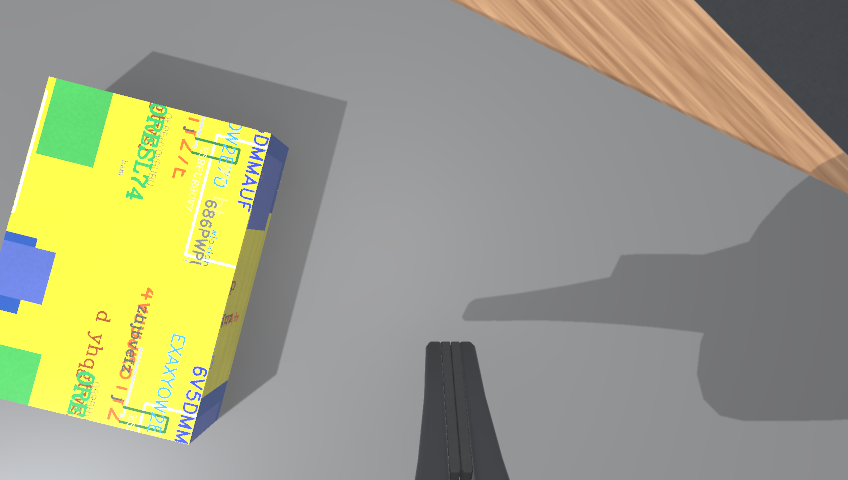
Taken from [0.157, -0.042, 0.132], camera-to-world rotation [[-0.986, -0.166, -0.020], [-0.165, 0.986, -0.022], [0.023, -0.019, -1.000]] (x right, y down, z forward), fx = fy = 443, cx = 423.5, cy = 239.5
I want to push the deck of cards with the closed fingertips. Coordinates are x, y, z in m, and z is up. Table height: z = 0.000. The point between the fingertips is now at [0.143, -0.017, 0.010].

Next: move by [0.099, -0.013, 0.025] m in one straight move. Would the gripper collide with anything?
No

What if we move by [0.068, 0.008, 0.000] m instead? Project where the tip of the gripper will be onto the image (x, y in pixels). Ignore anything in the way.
[197, 334]

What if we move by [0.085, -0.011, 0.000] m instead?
[146, 256]

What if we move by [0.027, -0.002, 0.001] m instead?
[352, 325]

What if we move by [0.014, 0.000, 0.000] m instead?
[399, 338]

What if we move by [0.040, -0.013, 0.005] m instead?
[309, 278]
